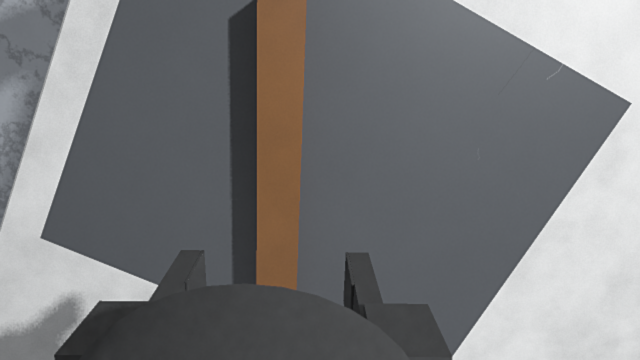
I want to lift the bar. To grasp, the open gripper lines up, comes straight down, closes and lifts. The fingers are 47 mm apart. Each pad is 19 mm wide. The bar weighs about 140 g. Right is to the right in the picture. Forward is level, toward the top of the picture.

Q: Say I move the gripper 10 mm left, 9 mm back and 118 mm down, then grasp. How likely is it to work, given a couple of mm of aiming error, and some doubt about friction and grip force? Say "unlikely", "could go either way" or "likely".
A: could go either way

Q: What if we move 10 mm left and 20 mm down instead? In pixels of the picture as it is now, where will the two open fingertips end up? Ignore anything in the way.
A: (191, 248) and (313, 250)

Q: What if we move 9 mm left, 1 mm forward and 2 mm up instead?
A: (175, 274) and (317, 276)

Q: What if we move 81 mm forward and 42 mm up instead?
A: (115, 4) and (370, 12)
